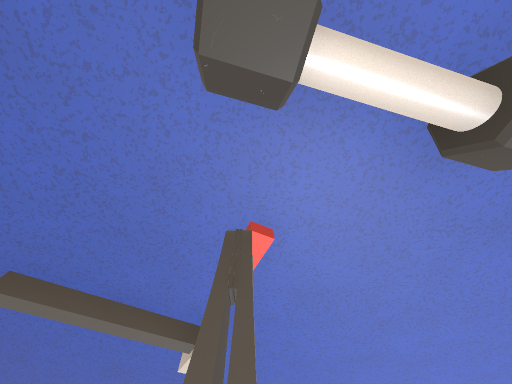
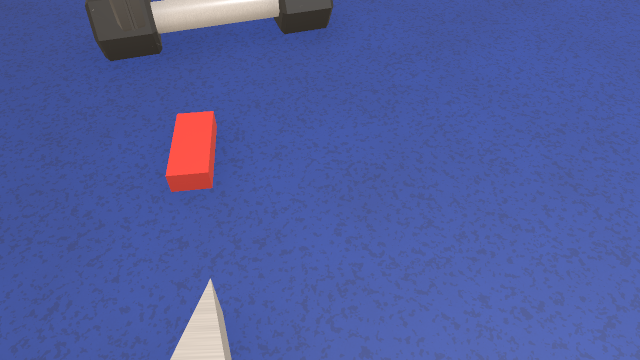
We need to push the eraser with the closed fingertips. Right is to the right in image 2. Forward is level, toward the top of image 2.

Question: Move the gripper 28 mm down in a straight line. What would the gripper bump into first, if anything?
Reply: Nothing
